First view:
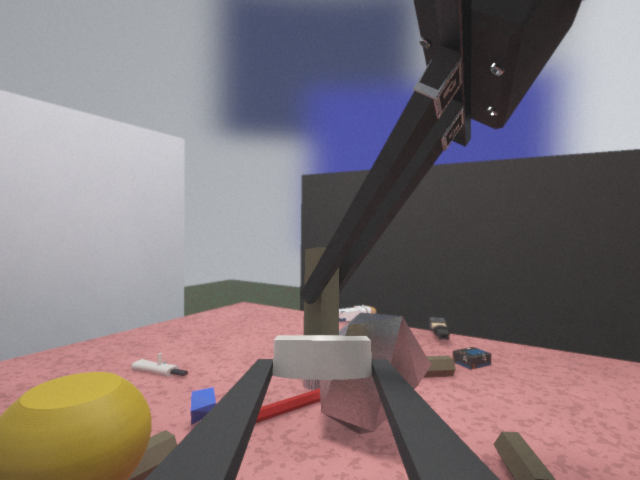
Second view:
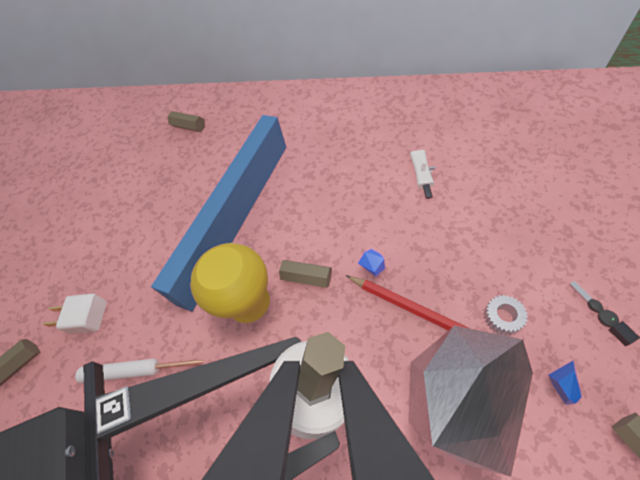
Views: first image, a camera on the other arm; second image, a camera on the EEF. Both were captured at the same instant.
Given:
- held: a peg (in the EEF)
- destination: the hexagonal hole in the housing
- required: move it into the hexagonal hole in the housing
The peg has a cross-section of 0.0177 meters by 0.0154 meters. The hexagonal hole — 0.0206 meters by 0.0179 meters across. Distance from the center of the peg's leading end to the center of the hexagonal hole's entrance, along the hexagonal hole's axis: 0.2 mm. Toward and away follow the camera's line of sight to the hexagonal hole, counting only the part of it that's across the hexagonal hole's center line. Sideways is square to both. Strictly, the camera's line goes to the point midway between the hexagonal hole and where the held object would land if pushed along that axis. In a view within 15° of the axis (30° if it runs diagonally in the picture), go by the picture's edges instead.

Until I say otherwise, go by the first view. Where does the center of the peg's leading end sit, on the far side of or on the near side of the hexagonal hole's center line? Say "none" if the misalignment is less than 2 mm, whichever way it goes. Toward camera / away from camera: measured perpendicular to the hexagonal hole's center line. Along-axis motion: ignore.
none
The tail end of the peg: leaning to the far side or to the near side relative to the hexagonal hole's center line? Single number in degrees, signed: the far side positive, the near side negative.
0
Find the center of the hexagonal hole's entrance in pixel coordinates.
(322, 336)
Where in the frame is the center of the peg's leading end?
(321, 335)
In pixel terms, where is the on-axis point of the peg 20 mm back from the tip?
(321, 290)
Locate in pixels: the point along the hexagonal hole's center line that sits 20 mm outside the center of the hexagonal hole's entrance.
(323, 290)
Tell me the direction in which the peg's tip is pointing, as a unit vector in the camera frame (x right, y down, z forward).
[-0.01, 0.96, -0.27]
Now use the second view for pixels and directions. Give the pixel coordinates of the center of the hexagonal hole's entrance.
(313, 383)
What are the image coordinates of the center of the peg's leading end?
(313, 381)
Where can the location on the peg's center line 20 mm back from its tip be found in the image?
(318, 367)
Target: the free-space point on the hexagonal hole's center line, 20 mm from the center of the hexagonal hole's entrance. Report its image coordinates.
(319, 369)
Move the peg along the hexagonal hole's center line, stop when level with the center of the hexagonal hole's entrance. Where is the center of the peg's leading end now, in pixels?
(313, 382)
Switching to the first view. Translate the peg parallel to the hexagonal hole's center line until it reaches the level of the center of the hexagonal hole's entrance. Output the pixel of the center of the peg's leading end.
(321, 336)
